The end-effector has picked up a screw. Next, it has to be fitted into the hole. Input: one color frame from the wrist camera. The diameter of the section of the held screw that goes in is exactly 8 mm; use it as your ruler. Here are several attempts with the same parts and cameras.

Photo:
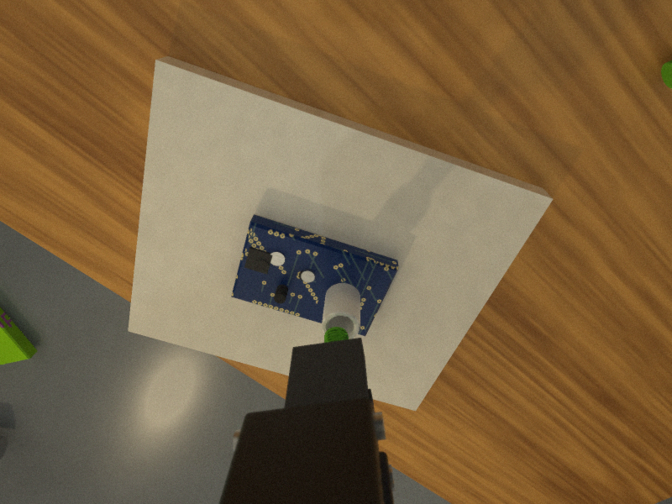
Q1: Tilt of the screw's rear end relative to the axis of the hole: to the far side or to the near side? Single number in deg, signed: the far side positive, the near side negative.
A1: -1
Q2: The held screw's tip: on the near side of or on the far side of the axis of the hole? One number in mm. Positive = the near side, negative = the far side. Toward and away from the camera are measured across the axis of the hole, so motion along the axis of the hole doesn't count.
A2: -1.1
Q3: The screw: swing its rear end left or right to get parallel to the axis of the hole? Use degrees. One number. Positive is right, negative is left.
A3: -4

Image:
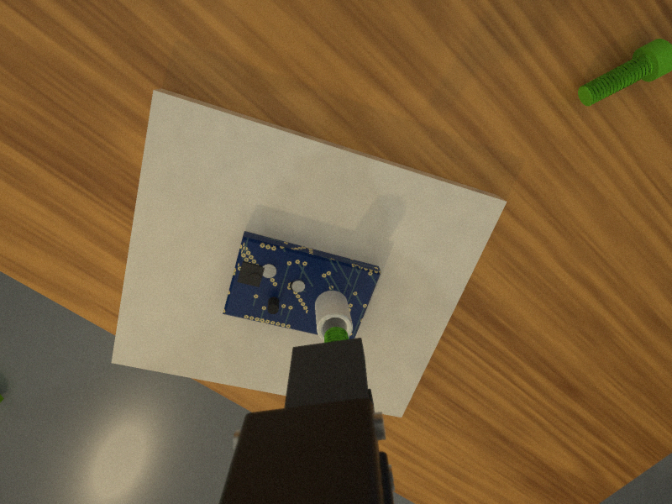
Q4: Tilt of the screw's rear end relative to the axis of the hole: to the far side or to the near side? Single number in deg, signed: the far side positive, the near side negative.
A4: +5
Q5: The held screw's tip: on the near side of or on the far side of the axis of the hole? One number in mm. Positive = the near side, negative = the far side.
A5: +4.6
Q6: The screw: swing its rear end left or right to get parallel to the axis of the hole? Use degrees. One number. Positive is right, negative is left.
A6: +5

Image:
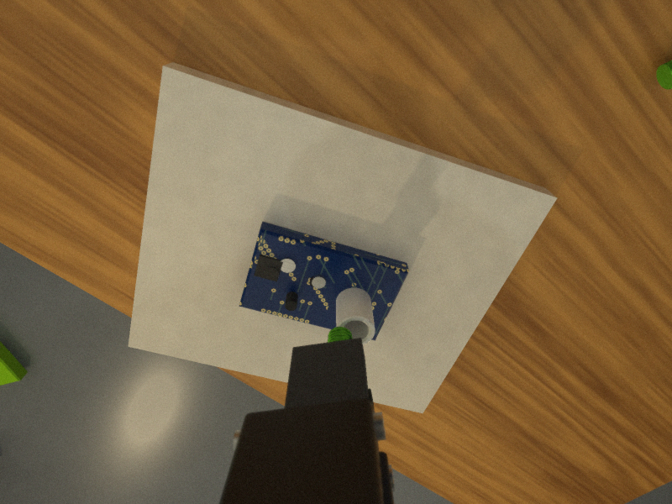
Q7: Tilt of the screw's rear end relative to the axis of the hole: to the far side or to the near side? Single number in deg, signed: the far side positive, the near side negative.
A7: 0
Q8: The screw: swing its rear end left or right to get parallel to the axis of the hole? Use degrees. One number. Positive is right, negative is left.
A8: +4

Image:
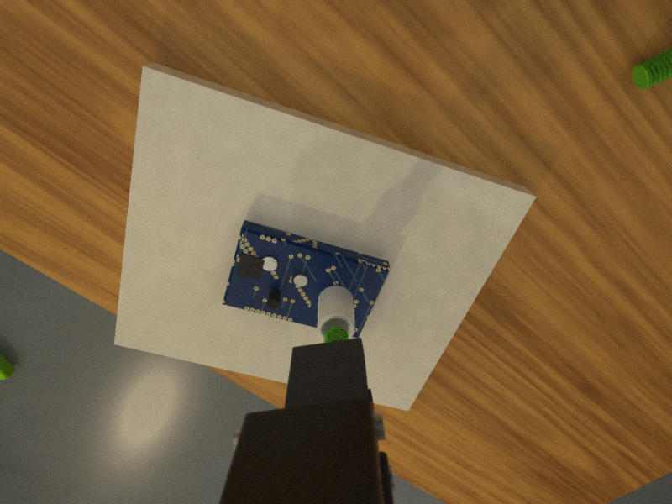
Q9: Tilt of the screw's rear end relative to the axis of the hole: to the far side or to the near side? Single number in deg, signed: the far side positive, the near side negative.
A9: 0
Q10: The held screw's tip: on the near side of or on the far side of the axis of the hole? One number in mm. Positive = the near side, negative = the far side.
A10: 0.0
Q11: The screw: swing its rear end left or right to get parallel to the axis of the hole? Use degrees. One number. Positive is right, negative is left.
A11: 0

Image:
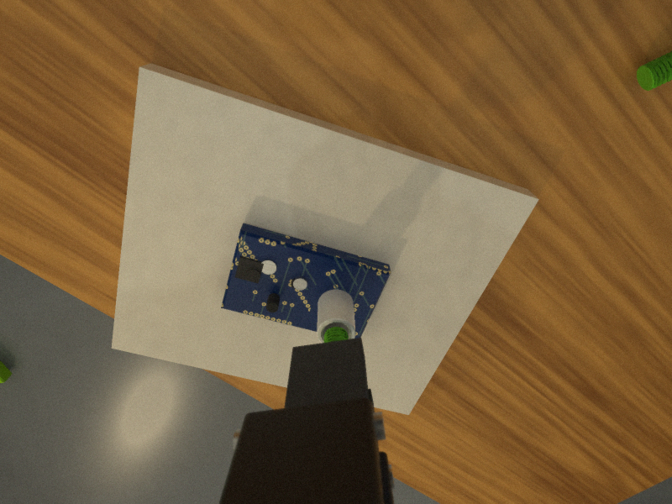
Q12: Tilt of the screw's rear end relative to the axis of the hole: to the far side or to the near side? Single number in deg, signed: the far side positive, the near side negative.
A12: 0
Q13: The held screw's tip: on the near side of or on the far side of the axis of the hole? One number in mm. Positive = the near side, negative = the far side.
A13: 0.0
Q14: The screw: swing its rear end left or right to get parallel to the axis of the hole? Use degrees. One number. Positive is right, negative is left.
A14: 0

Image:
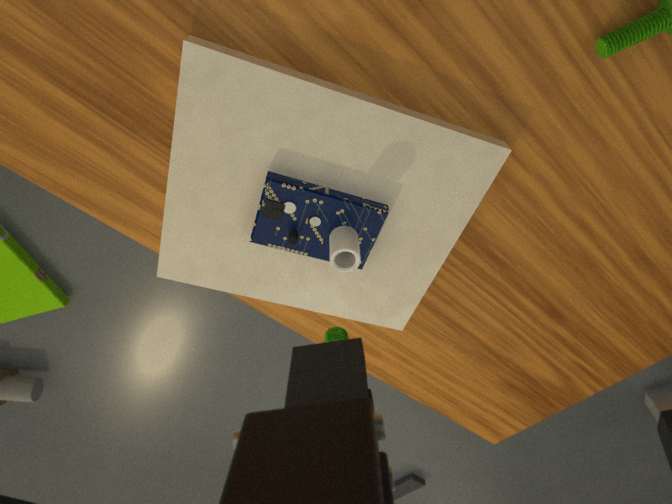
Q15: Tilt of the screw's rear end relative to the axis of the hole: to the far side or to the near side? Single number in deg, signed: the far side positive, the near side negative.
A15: -7
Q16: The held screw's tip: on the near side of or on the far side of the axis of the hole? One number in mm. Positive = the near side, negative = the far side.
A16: +2.9
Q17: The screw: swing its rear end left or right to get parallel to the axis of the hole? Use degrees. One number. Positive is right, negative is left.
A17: 0

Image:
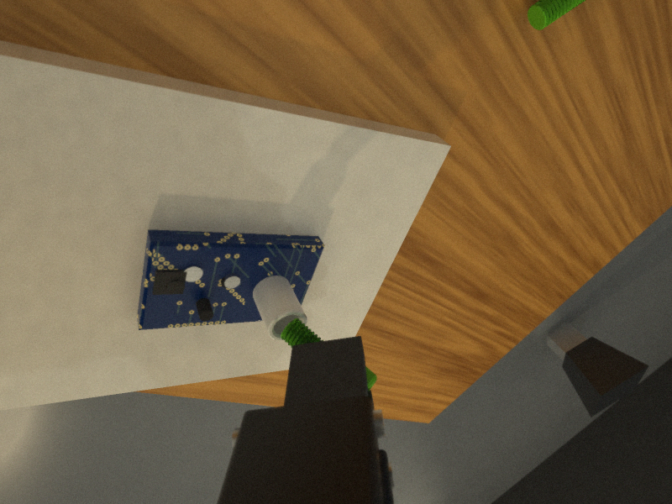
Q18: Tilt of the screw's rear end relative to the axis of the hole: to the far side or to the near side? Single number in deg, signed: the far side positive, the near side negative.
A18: +20
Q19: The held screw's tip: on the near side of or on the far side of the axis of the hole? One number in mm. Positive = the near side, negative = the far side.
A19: +1.7
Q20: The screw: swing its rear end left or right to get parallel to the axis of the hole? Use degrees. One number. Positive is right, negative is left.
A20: -22

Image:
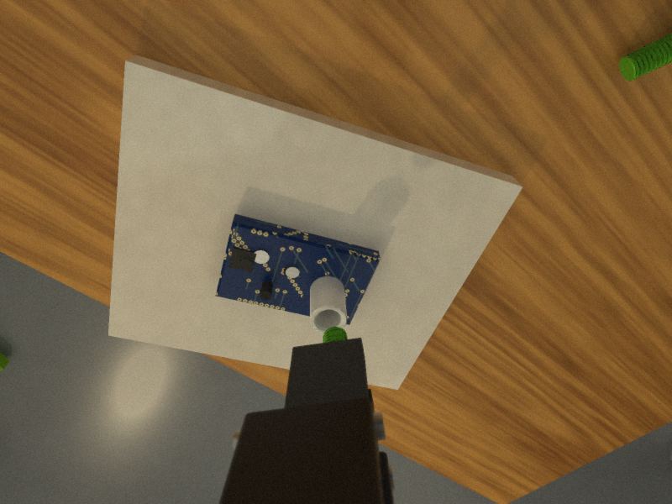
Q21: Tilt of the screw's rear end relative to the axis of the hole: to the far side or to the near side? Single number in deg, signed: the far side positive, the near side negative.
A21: -4
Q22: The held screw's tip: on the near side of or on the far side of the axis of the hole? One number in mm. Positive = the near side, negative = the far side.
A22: +0.2
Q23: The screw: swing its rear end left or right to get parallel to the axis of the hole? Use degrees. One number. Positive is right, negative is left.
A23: +1
